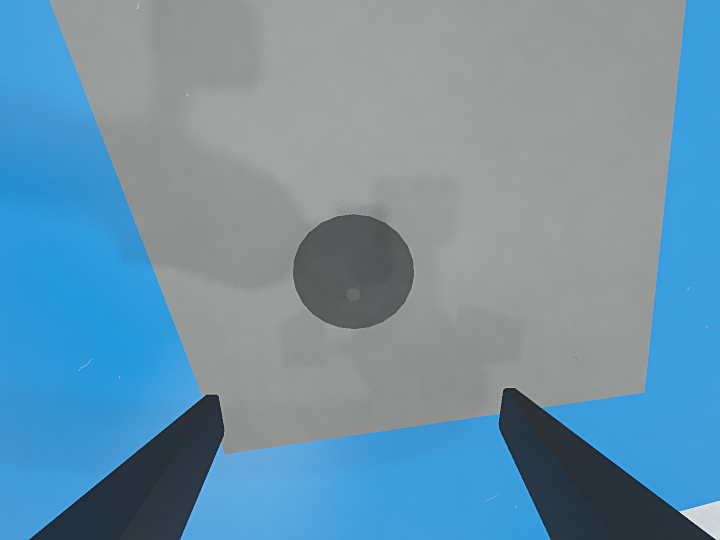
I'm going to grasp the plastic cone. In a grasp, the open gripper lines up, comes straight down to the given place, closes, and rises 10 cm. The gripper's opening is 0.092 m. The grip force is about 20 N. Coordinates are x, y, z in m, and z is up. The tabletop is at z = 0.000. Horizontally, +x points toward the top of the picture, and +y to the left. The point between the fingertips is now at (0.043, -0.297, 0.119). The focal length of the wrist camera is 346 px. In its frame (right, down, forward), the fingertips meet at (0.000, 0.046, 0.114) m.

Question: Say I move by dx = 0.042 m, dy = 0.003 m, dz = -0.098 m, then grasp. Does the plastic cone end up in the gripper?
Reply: No

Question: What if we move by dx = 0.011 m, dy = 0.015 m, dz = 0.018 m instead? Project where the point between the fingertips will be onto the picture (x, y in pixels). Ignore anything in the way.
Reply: (305, 424)

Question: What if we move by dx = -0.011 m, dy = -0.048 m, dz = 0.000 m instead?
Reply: (501, 435)

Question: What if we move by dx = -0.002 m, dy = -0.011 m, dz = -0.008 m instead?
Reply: (393, 398)

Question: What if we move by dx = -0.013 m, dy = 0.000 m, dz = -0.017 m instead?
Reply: (360, 406)

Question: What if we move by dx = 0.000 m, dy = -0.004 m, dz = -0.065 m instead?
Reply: (367, 320)

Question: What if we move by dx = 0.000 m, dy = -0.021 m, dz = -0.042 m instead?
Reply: (407, 343)

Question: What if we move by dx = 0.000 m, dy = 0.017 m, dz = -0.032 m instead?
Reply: (319, 355)

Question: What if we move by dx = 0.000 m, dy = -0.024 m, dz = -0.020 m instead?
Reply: (423, 372)
